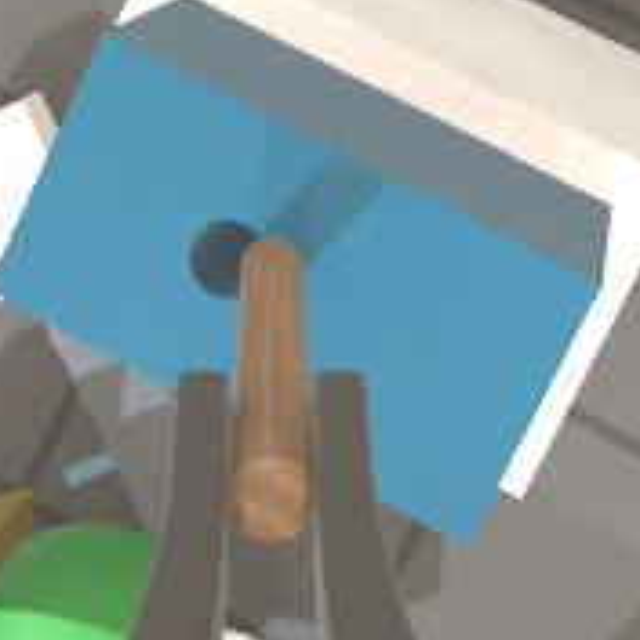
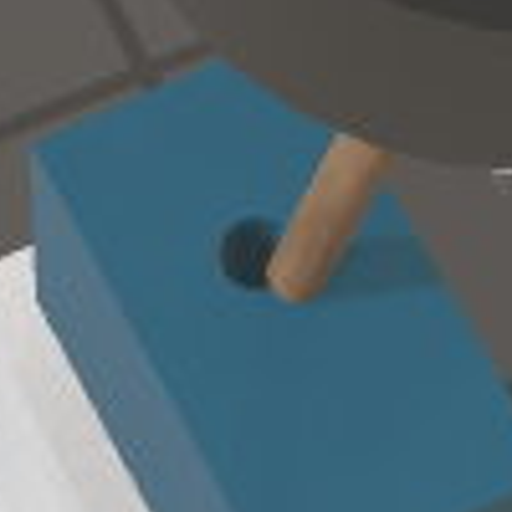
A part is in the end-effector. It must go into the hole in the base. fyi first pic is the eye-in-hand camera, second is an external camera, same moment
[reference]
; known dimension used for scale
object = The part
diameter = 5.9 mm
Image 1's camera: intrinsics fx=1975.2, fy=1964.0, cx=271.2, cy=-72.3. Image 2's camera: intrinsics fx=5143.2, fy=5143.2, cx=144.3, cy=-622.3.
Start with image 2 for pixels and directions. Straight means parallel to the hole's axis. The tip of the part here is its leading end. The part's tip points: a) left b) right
a
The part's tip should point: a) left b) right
b
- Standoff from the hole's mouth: 0.6 mm
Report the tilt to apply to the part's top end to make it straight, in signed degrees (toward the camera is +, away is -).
-5.8°
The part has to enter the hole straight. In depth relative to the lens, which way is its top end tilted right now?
Toward the lens
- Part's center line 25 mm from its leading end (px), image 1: (271, 333)
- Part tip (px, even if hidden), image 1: (271, 263)
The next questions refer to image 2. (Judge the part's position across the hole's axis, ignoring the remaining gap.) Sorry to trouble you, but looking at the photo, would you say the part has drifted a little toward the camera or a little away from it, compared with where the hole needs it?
toward
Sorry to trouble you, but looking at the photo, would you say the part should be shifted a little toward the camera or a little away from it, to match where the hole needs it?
away
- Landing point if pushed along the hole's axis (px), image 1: (272, 262)
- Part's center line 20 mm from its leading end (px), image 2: (334, 205)
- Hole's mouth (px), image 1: (228, 259)
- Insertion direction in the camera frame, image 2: [0.00, 0.59, 0.80]
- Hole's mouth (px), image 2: (258, 253)
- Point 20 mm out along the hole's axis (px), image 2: (263, 158)
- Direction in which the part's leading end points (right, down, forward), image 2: [-0.16, 0.49, 0.85]
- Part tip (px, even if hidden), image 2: (294, 277)
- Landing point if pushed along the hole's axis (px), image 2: (294, 279)
